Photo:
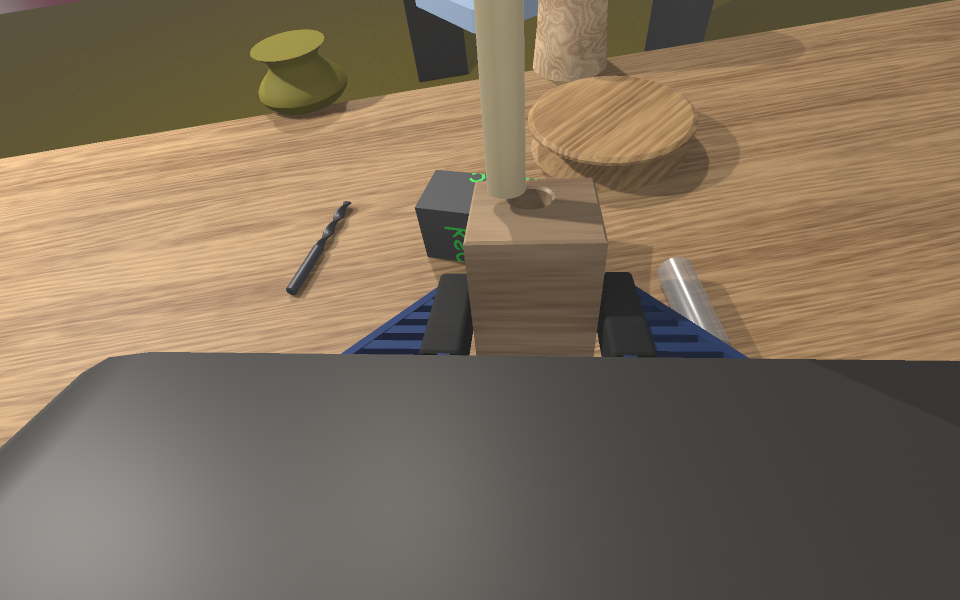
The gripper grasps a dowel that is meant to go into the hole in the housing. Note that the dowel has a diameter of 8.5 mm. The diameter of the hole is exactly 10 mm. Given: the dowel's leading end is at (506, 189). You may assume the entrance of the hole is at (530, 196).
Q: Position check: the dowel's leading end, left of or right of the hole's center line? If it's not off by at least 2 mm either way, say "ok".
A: Left
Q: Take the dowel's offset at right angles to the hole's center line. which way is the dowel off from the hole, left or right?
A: left
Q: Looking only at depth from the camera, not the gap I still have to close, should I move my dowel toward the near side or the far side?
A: Toward the far side.
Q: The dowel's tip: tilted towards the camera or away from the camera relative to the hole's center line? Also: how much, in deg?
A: 0°
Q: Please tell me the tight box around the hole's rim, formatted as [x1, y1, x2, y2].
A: [508, 186, 552, 208]
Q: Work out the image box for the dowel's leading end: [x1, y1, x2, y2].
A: [487, 180, 525, 198]
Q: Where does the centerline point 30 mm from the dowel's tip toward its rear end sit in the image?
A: (500, 35)
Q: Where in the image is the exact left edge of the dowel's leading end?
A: (487, 190)
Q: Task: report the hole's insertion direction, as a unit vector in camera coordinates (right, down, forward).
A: [0.08, 0.75, 0.66]
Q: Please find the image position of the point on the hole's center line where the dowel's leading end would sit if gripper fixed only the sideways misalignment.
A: (530, 182)
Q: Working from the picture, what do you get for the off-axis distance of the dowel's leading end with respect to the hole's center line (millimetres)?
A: 6 mm
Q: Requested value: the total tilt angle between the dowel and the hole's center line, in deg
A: 0°
